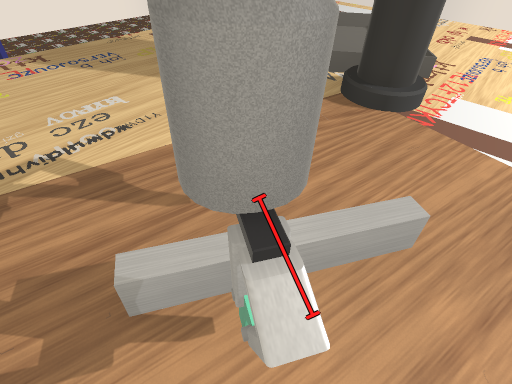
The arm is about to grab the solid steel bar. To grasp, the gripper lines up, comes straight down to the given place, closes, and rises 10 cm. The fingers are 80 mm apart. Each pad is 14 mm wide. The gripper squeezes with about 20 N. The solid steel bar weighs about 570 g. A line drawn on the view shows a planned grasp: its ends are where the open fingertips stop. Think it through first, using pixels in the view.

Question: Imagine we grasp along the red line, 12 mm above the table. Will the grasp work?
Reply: Open fingertips: (259, 197) and (312, 315)
Way in: clear.
The fingers overlap it by 15 mm from their tips.
Width at the pads: 16 mm
Once gripped, the pads press on it head-on.
Weight: about 570 g
Center of mass: (283, 250), 0 mm horizontally from the middle of where it's gripped
The pads can hold that.
Answer: Yes.
